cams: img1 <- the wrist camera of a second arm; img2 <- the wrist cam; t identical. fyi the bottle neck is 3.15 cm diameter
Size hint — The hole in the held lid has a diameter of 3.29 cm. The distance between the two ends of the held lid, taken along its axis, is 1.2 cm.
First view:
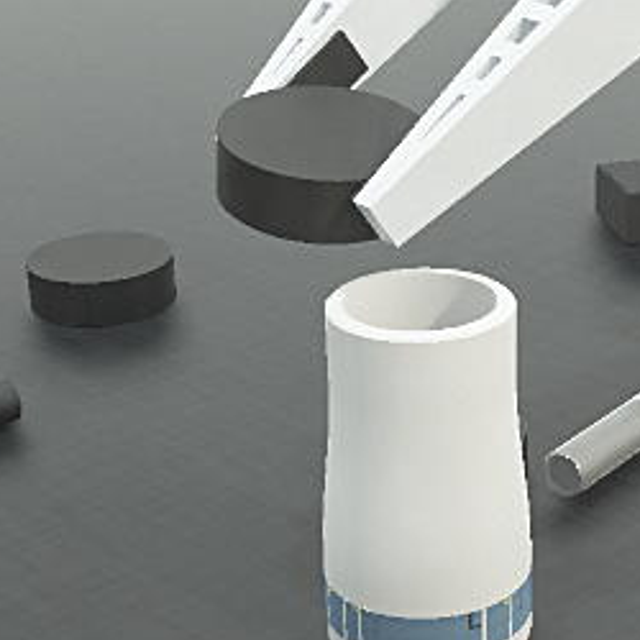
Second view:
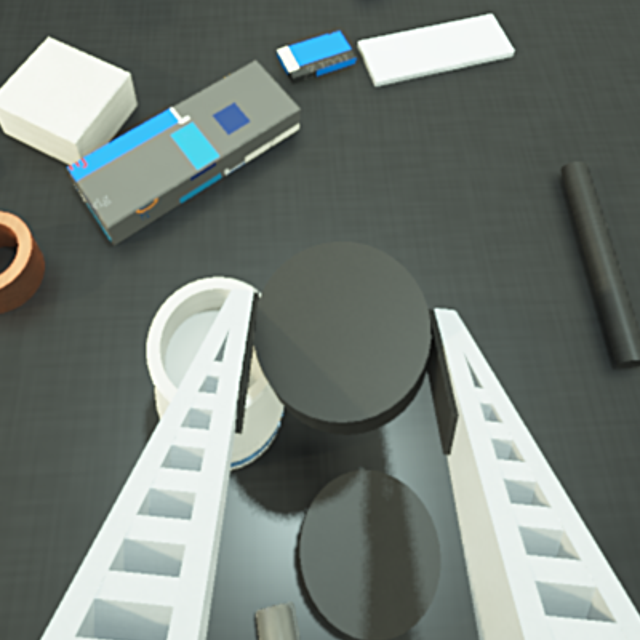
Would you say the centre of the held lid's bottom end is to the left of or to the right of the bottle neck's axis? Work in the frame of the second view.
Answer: Right
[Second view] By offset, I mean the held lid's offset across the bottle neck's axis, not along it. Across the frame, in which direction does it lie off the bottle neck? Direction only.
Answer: right
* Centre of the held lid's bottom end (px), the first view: (322, 193)
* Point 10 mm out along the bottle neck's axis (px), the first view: (418, 244)
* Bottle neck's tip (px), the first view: (420, 301)
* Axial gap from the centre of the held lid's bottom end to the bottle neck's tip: 11.0 mm
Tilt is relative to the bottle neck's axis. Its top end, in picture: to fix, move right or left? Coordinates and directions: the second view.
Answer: right
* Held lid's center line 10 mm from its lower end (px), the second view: (341, 327)
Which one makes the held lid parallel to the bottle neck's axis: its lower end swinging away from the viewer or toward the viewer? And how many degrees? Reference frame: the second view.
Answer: 0°
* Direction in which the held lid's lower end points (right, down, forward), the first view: [-0.09, 0.83, 0.54]
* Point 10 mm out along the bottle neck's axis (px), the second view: (213, 329)
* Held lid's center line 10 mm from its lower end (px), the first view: (324, 141)
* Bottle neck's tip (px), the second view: (215, 342)
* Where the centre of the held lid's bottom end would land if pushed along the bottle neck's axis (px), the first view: (325, 252)
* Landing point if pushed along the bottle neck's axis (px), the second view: (339, 356)
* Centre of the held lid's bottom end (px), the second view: (344, 342)
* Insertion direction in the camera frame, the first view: [0.02, 0.91, 0.42]
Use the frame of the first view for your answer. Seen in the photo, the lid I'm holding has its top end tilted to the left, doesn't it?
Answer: No
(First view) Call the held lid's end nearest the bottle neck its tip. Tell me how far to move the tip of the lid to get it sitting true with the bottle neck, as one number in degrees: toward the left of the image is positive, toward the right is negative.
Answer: -6°
